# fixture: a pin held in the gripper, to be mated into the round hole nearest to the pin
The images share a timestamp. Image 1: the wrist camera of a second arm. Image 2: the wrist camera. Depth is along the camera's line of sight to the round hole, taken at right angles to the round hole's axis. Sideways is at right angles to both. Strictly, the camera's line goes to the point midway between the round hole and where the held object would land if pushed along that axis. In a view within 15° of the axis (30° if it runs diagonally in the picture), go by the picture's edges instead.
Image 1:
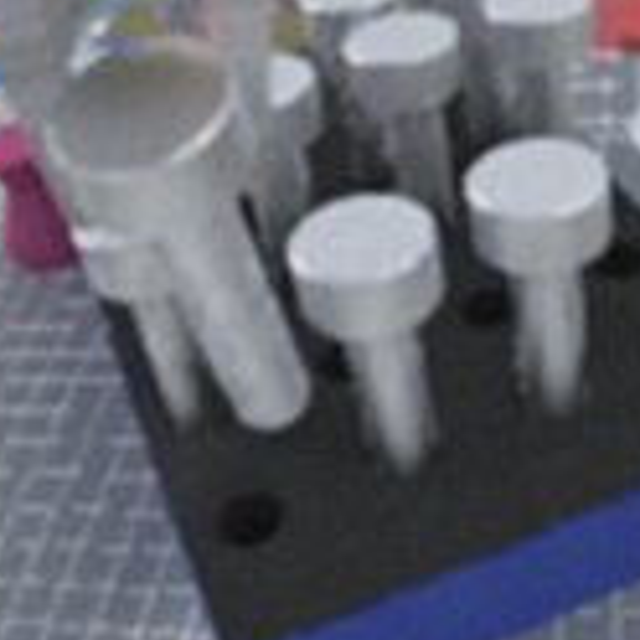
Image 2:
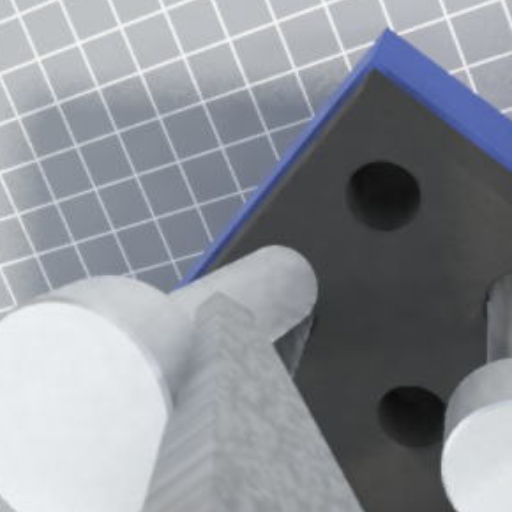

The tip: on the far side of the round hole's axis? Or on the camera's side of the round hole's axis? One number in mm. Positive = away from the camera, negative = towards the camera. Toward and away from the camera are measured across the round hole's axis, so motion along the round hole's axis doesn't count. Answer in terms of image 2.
+7
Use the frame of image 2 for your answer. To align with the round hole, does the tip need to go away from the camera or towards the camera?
towards
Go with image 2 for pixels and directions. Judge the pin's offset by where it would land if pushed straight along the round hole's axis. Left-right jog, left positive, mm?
-11 mm
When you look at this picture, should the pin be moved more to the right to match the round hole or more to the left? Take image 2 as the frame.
right
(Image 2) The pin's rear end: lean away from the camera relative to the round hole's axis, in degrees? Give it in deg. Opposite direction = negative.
-11
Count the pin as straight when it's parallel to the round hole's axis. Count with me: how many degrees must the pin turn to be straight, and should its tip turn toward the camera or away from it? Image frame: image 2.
11 degrees, toward the camera.
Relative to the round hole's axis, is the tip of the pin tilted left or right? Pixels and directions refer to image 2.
right
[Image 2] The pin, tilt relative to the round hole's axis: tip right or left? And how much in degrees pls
right, 11 degrees
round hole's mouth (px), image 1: (248, 516)
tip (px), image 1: (271, 394)
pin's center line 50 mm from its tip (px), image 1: (176, 188)
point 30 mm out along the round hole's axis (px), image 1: (205, 396)
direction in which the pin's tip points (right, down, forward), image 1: [0.08, 0.50, 0.86]
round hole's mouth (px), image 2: (382, 197)
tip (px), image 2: (278, 286)
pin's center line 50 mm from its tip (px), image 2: (134, 374)
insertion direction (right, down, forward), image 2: [0.30, -0.26, 0.92]
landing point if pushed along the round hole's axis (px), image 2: (313, 207)
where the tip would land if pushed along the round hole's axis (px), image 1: (312, 527)
